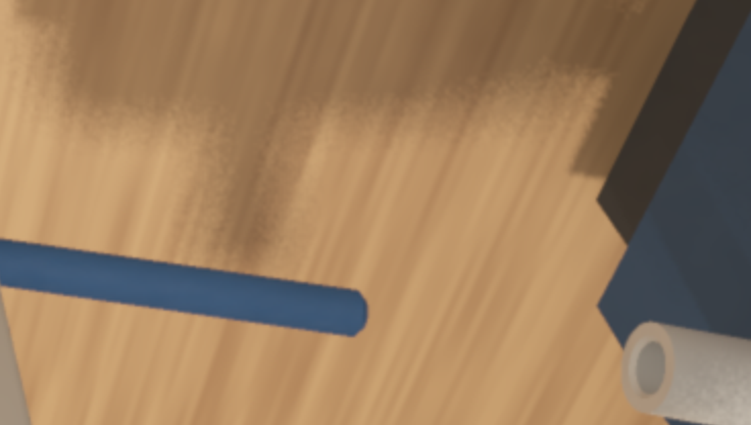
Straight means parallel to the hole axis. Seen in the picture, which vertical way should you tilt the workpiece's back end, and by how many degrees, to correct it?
Up, 2°
